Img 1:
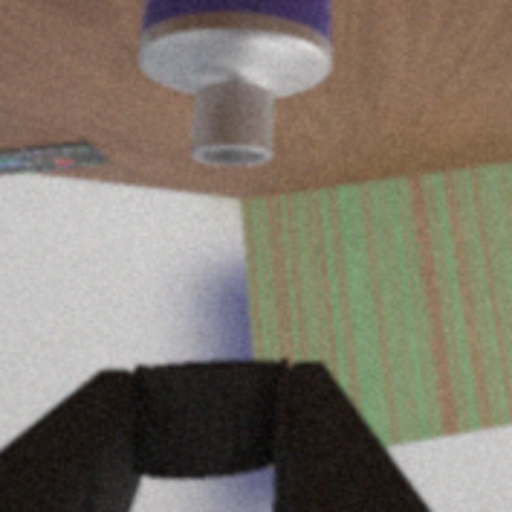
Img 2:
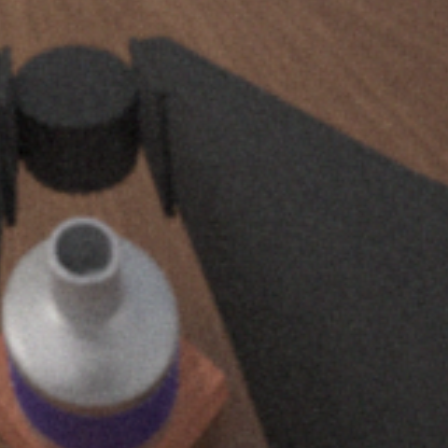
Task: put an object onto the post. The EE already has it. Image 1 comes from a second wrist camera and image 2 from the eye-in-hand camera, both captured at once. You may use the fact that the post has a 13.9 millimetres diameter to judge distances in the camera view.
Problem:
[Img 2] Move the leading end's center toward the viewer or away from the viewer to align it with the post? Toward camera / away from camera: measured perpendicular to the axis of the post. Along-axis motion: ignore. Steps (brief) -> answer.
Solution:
Img 2: leading end at [78, 147], post at [83, 248]
Img 1: leading end at [212, 364], post at [231, 156]
Let g be the gap along the axis, d the offset away from img 2's camera, and s the offset to the right in img 2
s ≈ 0.6 mm
In img 2 it looks 14.5 mm out along the axis: 0.61 g + 0.79 d = 14.5
In img 1 it looks 30.2 mm out along the axis: 0.97 g + 0.23 d + 0.01 s = 30.2
Solving: g = 32.8 mm, d = -7.0 mm
So: away

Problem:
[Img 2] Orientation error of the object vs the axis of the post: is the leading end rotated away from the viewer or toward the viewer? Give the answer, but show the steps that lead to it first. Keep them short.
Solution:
If it were straight, the object would be seen about 44° from end-on
It's seen about 47° from end-on
Its rear end leans 47 - 44 = 3° away from the viewer, so its leading end points toward the viewer
So: toward
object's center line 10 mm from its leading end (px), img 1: [207, 441]
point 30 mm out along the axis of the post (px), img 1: [220, 345]
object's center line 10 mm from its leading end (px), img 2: [75, 97]
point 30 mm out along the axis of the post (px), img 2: [74, 128]
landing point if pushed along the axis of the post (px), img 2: [89, 282]
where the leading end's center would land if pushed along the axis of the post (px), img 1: [226, 147]

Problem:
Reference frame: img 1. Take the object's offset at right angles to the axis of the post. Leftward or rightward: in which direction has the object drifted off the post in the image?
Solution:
Leftward

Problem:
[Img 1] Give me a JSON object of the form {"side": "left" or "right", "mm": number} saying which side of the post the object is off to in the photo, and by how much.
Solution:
{"side": "left", "mm": 1.0}
